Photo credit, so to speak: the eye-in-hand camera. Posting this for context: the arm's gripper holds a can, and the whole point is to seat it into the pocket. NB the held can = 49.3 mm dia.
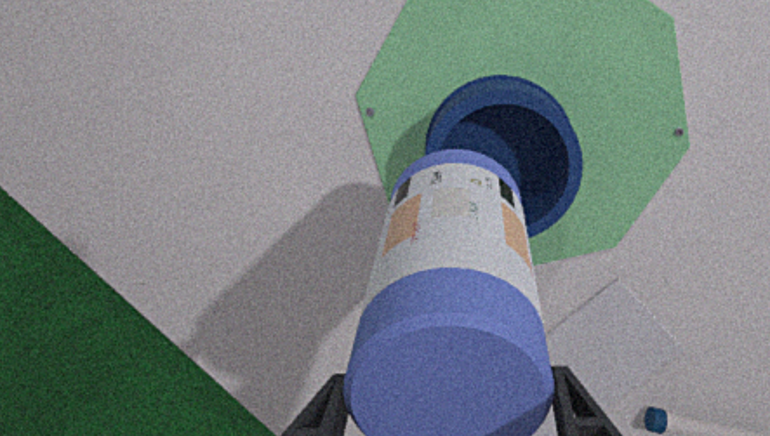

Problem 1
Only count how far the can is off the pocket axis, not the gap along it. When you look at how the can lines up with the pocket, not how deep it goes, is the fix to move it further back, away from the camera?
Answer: No

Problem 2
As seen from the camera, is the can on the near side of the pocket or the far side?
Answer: far

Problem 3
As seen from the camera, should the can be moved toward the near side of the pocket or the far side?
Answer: near

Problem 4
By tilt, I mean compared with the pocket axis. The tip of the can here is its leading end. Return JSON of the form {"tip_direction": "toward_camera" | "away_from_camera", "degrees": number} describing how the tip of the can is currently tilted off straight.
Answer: {"tip_direction": "toward_camera", "degrees": 8.6}

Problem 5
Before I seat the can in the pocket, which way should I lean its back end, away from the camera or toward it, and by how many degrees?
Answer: Toward the camera, by 8.6 degrees.

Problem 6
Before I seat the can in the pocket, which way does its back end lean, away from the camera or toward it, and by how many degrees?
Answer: Away from the camera, by 8.6 degrees.

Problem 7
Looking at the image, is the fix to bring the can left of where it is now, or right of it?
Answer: The fix is to bring it right.

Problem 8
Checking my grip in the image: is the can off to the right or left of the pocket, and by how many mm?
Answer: Left, 20.1 mm
